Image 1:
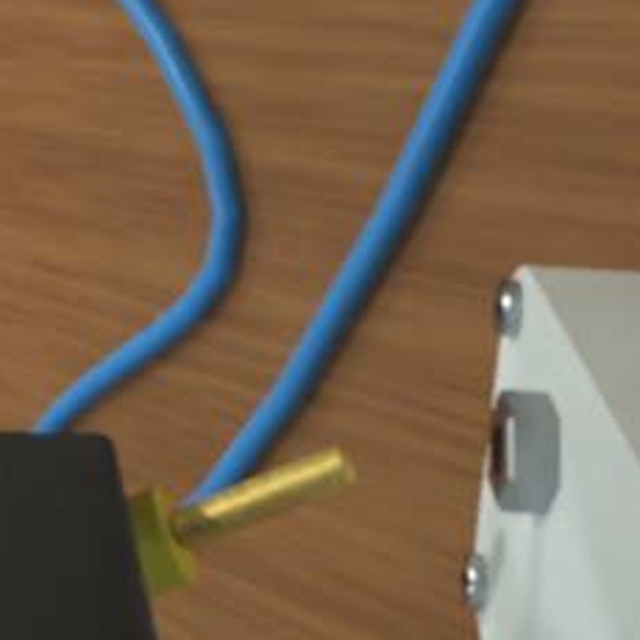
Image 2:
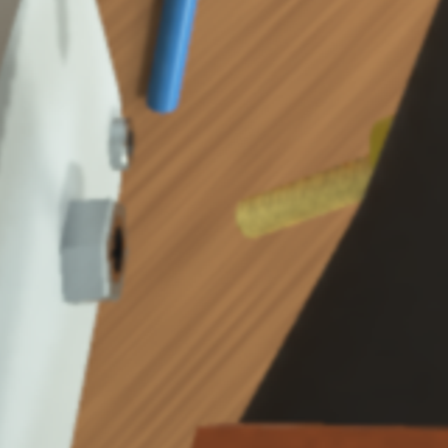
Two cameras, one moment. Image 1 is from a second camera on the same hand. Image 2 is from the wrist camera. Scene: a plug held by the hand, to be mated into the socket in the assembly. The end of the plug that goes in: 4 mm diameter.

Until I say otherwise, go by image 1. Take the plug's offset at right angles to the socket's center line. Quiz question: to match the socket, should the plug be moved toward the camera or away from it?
Toward it
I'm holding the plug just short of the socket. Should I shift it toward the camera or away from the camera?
I should shift it toward the camera.
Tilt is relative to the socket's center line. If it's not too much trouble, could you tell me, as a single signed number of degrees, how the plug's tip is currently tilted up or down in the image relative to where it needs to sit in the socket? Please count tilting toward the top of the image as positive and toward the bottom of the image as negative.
+25.9°
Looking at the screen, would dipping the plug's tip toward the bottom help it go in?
Yes
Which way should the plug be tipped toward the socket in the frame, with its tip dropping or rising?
dropping
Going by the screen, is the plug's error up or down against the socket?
The error is down on the screen.
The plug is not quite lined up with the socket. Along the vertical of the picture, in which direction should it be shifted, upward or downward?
Upward
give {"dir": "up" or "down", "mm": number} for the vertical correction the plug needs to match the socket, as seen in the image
{"dir": "up", "mm": 2.2}
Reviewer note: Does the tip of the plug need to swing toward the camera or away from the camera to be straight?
The tip needs to swing 10.0° away from the camera.
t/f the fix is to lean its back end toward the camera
true
